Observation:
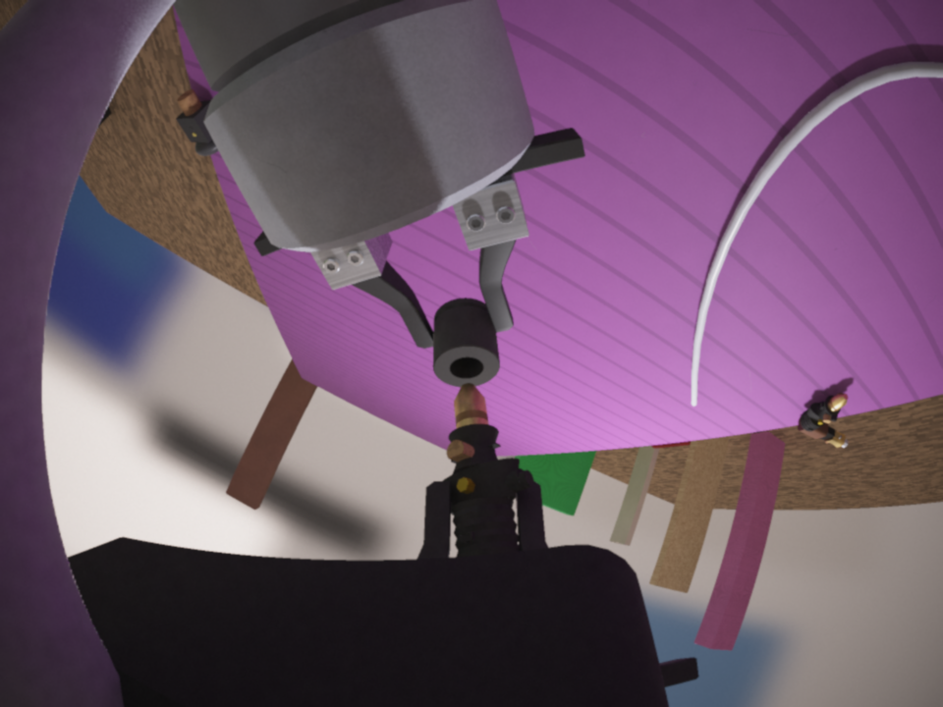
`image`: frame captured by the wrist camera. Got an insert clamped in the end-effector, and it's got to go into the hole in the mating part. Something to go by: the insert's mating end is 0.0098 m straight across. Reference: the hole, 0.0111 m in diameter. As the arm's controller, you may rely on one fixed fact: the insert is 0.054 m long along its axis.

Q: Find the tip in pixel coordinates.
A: (467, 386)

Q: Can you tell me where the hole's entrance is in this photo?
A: (466, 368)

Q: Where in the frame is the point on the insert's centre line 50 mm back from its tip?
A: (487, 546)

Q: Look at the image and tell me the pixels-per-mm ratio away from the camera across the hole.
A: 1.9

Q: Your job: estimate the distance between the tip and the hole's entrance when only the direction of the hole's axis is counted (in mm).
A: 7.8 mm

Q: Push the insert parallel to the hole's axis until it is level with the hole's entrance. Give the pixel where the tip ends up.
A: (466, 367)

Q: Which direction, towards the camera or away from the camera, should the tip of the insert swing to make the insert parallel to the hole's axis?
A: away

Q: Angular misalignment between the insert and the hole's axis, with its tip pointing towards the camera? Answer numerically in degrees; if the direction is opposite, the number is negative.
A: 4

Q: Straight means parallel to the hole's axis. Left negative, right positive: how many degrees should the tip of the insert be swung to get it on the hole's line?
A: 3°

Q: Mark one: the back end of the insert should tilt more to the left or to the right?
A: left
